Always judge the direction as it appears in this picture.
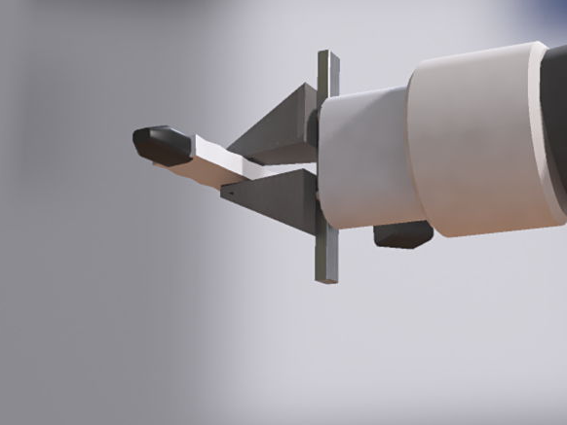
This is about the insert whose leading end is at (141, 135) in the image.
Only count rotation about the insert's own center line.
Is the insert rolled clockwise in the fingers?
No
